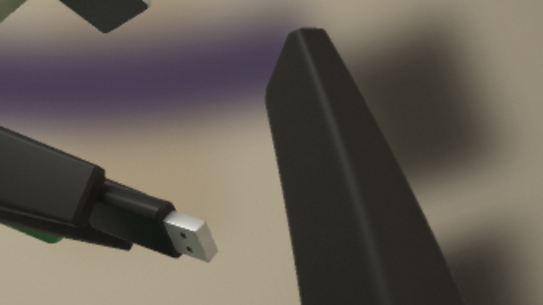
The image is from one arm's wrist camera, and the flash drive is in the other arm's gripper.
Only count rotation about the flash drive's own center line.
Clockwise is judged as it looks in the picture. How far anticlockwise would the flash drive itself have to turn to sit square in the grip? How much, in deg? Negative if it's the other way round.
+28
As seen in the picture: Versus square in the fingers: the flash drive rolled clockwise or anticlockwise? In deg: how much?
Clockwise, 28 deg
